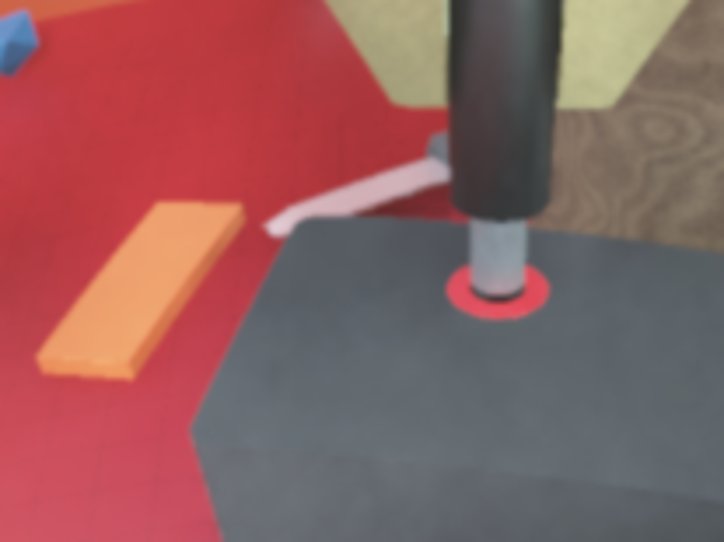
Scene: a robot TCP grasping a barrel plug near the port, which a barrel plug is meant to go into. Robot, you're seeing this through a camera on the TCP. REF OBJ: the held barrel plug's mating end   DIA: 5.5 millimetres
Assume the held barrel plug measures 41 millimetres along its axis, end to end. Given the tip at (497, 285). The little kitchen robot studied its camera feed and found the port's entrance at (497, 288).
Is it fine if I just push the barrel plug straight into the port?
Yes. It's lined up and straight, so push it straight in.
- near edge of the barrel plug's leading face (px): (497, 295)
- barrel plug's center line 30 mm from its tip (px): (504, 23)
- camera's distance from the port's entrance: 11.4 cm
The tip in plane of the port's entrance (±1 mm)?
yes
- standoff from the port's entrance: 0 mm
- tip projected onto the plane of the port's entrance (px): (497, 288)
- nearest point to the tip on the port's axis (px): (498, 285)
